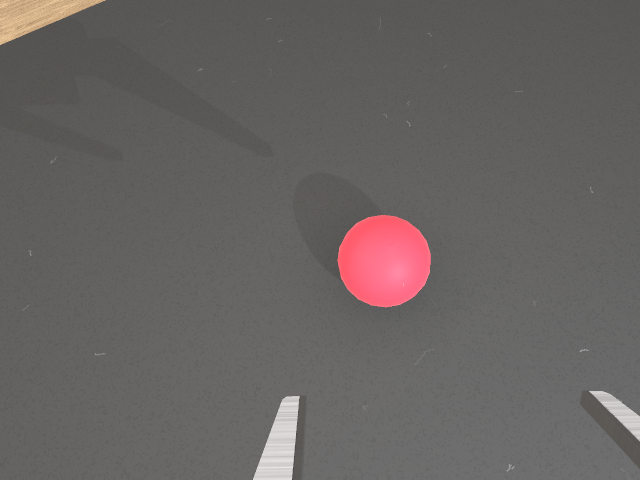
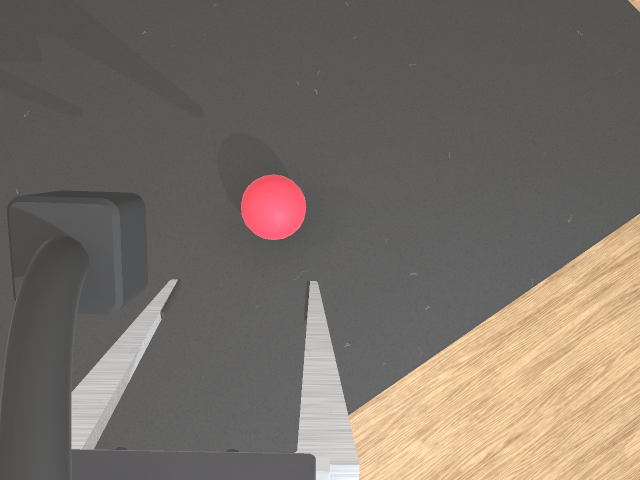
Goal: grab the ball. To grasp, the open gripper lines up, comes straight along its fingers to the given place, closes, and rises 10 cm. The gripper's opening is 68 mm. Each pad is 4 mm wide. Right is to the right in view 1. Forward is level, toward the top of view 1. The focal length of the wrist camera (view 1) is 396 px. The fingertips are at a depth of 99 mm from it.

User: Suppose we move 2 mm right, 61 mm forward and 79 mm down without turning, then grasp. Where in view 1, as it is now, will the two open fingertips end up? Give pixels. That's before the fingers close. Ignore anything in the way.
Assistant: [321, 274] and [458, 270]

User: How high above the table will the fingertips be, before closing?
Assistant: 42 mm

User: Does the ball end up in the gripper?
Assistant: No

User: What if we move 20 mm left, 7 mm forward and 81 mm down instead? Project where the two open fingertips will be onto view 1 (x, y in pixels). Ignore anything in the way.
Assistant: [272, 389] and [424, 387]

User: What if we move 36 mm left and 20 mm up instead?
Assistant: [126, 398] and [458, 392]
